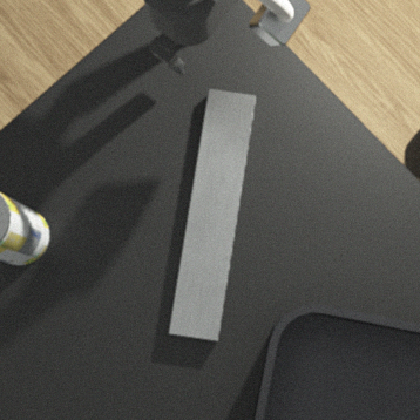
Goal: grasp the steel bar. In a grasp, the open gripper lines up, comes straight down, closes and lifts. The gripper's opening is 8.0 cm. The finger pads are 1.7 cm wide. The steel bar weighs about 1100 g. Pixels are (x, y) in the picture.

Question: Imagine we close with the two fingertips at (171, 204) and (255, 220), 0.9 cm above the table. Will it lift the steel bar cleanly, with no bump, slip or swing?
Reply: Yes
